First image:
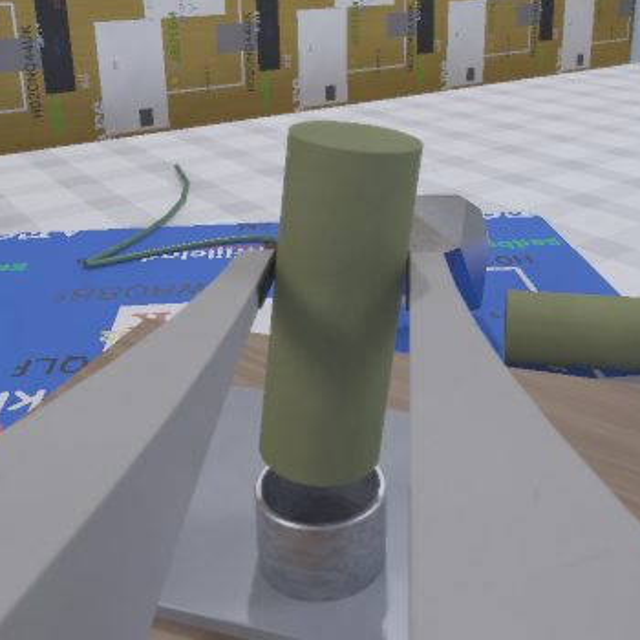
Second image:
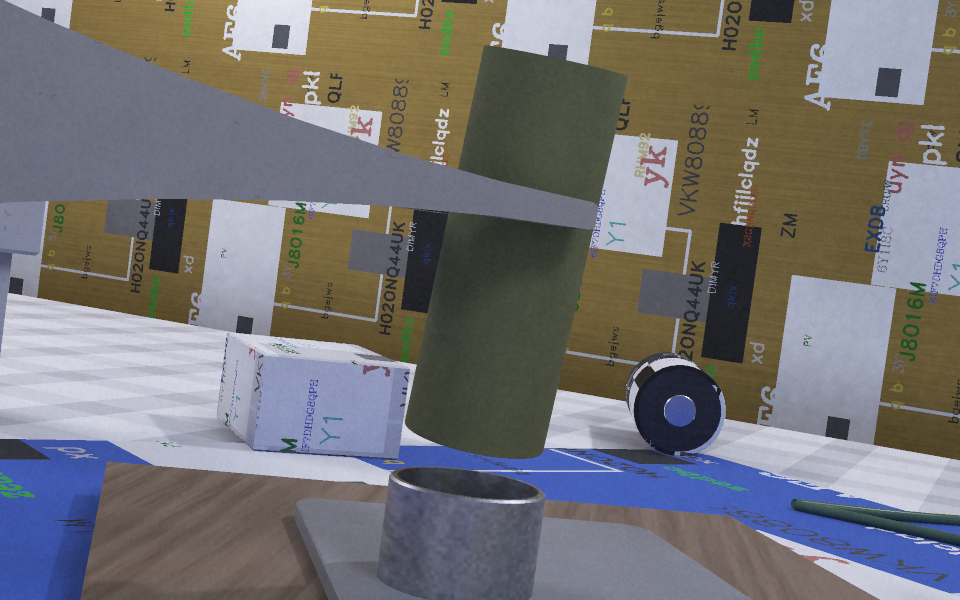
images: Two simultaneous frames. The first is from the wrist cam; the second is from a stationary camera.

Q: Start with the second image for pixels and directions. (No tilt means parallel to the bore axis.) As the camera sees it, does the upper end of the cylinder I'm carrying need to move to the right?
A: No
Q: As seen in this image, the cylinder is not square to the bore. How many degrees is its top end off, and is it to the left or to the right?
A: 5 degrees, to the right
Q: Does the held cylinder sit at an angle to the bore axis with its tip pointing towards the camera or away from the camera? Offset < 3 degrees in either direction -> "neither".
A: Away
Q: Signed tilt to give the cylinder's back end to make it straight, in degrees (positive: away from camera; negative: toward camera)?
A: +5°
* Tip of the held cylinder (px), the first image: [319, 448]
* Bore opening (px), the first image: [320, 482]
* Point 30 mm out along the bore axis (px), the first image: [317, 345]
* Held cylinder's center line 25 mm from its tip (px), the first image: [333, 331]
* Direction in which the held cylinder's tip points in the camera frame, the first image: [-0.12, 0.95, 0.29]
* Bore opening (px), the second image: [467, 482]
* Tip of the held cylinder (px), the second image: [474, 435]
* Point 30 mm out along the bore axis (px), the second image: [492, 301]
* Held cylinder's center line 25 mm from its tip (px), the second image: [506, 288]
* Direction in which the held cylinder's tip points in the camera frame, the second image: [-0.21, 0.97, 0.14]
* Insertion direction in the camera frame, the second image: [-0.13, 0.99, 0.04]
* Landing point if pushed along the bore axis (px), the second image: [467, 482]
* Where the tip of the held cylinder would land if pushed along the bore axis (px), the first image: [320, 482]
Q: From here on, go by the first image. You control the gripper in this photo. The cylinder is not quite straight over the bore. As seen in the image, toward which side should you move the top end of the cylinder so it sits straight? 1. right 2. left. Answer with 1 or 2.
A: 2
